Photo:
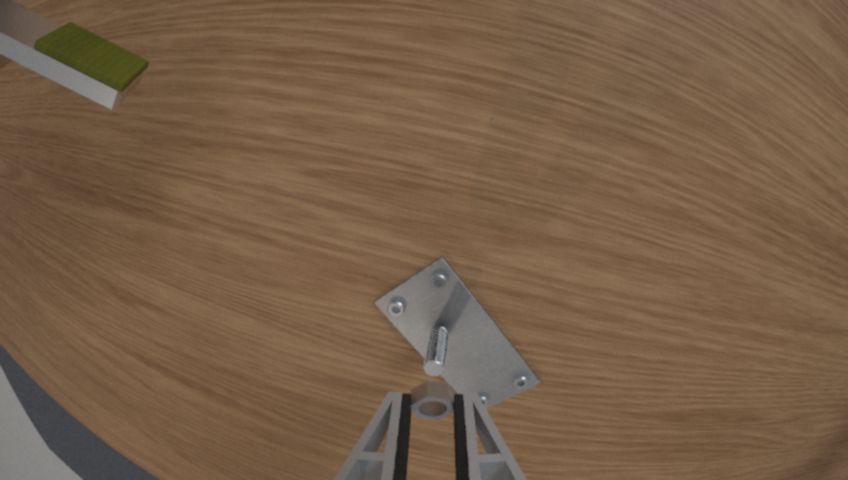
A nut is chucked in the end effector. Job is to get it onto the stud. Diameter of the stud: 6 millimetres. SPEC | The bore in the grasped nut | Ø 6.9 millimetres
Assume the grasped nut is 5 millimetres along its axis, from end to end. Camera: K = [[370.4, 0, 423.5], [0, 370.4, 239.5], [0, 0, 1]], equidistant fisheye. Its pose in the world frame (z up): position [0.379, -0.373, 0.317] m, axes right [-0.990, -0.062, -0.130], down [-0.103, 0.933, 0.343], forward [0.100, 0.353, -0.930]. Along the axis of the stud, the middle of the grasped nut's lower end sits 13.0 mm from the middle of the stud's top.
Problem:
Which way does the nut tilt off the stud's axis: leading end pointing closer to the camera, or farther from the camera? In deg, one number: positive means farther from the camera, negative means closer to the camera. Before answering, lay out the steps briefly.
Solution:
If it were straight, the nut would be seen about 44° from end-on
It's seen about 54° from end-on
Its rear end leans 54 - 44 = 10° farther from the camera, so its leading end points closer to the camera
Answer: -10
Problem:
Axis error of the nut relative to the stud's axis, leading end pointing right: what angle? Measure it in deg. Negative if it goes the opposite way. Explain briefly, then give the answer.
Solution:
Leading end at [432, 392]
10 mm back along its center line: [432, 426]
If it were straight, that would be at [427, 421]
The difference has a component of 6.2 px right
At about 4.33 px/mm, that's 6.2 / 4.33 = 1.4 mm
Its rear end leans asin(1.4 / 10) = 8° that way, so its leading end points left
Answer: -8
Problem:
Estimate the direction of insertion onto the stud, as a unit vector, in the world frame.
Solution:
[0.00, 0.00, -1.00]
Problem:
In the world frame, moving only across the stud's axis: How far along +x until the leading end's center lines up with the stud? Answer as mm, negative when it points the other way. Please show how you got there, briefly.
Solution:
Move right ≈ -0.7 mm, along [-1.00, 0.05, 0.00]
Move farther from the camera ≈ 3.2 mm, along [0.05, 1.00, 0.00]
x: -0.7 × -1.0 + 3.2 × 0.05 = 0.9 mm
Answer: 0.9
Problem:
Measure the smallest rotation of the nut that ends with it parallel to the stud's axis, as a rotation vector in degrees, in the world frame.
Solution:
[9, 8, 0]
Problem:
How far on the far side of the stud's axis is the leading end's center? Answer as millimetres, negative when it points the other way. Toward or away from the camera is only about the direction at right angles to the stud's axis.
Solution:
-3.2
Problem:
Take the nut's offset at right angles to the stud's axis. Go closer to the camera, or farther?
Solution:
Farther.
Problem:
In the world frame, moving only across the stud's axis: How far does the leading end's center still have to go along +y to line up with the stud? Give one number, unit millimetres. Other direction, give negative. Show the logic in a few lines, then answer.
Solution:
Move right ≈ -0.7 mm, along [-1.00, 0.05, 0.00]
Move farther from the camera ≈ 3.2 mm, along [0.05, 1.00, 0.00]
y: -0.7 × 0.05 + 3.2 × 1.0 = 3.2 mm
Answer: 3.2
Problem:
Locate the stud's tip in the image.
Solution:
[433, 369]
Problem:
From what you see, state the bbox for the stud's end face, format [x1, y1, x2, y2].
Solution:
[423, 361, 443, 376]
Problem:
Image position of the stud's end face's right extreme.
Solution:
[443, 370]
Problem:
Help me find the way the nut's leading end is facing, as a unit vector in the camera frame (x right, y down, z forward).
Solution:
[0.00, -0.50, 0.86]
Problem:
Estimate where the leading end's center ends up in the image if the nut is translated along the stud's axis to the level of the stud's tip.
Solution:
[437, 361]
